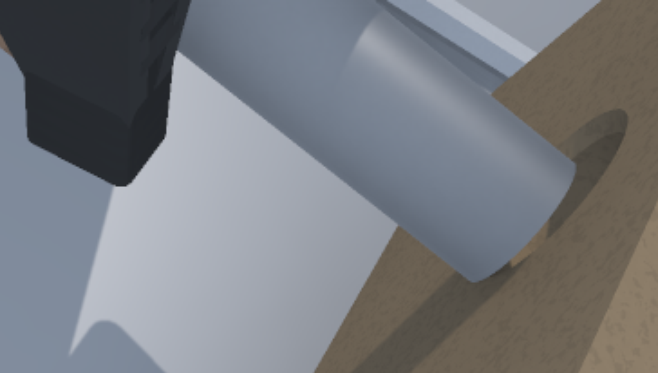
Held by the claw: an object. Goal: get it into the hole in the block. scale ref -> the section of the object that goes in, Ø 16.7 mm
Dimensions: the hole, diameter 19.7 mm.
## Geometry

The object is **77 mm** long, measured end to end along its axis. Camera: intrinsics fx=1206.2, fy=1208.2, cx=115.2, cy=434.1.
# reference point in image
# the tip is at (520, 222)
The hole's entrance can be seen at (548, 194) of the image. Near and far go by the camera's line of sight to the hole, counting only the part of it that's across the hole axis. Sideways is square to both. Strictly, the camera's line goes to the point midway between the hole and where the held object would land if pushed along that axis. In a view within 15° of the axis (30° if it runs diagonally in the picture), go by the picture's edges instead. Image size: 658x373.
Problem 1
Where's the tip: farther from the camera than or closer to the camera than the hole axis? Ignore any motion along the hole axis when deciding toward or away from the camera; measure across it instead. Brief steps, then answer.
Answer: Tip at (520, 222), hole at (548, 194)
Gap along the axis ≈ 1.3 mm
Pushed straight in, it lands at (529, 229)
Its miss has a component of 8.7 px closer to the camera
Scale that way ≈ 2.49 px/mm
Offset = 8.7 / 2.49 = 3.5 mm
So: Closer

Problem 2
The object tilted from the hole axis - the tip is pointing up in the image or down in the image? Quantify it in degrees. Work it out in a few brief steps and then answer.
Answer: Tip at (520, 222)
30 mm back along its center line: (311, 55)
If it were straight, that would be at (310, 57)
The difference has a component of 2.1 px up in the image
At about 9.67 px/mm, that's 2.1 / 9.67 = 0.2 mm
Its back end leans asin(0.2 / 30) = 0° that way
So: 0 degrees

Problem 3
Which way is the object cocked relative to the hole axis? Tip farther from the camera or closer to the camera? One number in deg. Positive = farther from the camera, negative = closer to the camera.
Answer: -2
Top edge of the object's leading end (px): (573, 162)
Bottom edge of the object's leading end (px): (469, 280)
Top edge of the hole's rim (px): (610, 123)
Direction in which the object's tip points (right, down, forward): [0.80, 0.59, 0.10]
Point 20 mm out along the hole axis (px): (412, 86)
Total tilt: 2 degrees
